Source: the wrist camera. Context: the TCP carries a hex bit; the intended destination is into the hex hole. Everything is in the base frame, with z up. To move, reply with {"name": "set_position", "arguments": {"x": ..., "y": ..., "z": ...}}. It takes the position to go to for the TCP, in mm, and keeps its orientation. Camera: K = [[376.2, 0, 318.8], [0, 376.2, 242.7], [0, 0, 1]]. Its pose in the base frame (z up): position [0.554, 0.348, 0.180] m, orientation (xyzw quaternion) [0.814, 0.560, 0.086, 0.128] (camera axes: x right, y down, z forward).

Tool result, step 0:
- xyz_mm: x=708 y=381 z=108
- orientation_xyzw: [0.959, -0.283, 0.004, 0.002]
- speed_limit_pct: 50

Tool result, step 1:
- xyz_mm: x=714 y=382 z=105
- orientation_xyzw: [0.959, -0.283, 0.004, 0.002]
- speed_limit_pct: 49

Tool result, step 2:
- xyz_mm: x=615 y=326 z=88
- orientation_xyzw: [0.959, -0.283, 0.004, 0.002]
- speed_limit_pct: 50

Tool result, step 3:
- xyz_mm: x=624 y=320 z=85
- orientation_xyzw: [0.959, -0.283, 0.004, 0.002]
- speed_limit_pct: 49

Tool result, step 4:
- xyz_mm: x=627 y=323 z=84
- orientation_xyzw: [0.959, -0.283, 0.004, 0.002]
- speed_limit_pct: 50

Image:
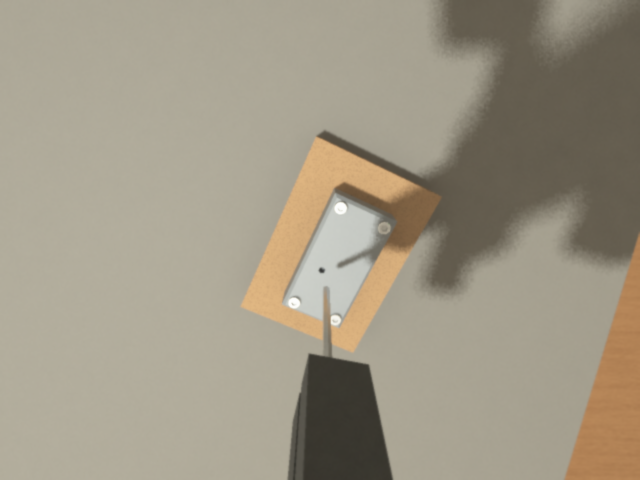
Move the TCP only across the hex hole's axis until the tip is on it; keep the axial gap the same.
{"name": "set_position", "arguments": {"x": 625, "y": 322, "z": 84}}
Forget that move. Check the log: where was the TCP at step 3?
x=624 y=320 z=85
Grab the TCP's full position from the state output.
x=627 y=323 z=84
